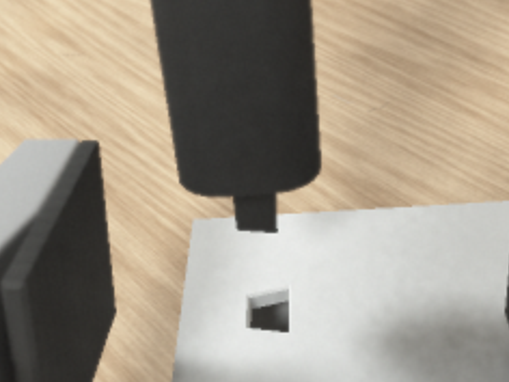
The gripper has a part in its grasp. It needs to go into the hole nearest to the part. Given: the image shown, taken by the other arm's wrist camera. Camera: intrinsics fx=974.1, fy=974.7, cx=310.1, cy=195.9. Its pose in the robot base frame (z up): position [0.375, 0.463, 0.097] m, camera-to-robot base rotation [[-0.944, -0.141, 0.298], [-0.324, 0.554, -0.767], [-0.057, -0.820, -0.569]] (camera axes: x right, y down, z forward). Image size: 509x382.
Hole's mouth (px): [268, 309]
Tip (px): [257, 215]
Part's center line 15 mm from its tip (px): [245, 107]
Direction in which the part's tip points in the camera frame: [0.06, 0.82, 0.57]
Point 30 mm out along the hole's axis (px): [247, 112]
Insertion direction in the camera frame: [0.06, 0.82, 0.57]
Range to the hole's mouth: 13.0 cm
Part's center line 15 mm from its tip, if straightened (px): [245, 107]
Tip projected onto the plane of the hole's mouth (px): [268, 317]
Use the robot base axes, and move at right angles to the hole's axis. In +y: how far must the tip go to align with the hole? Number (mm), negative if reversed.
-2
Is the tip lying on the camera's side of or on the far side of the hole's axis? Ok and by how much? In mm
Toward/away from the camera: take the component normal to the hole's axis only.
2 mm to the camera's side
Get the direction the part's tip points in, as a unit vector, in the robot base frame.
[0.00, 0.00, -1.00]
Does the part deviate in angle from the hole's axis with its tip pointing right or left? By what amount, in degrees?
0 deg
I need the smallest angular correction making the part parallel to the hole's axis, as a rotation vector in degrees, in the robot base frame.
[0, 0, 0]
